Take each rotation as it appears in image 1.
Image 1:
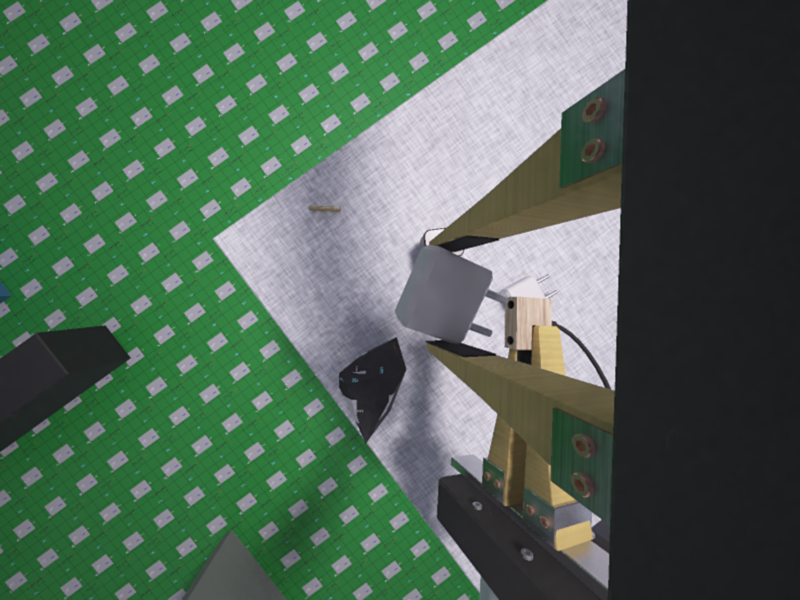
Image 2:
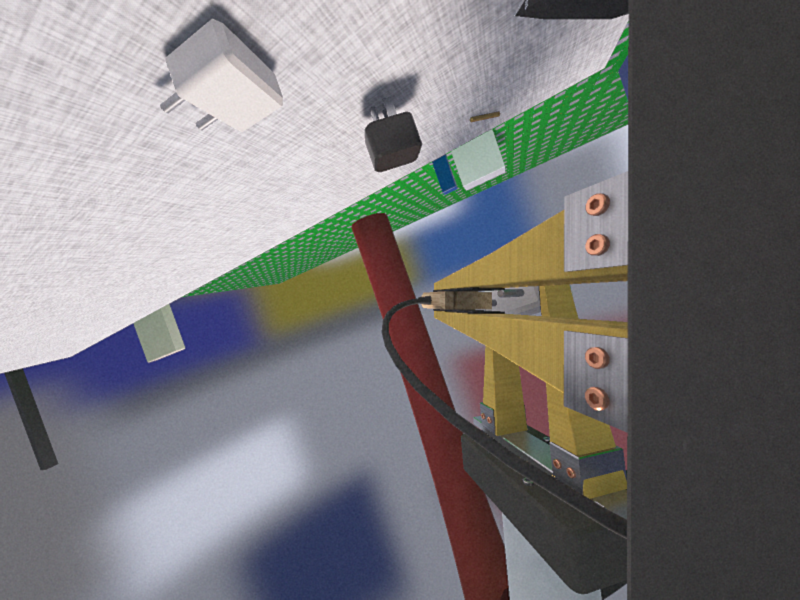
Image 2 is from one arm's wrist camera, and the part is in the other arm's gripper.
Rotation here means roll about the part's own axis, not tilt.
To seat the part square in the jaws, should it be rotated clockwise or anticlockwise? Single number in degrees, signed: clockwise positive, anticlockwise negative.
-14
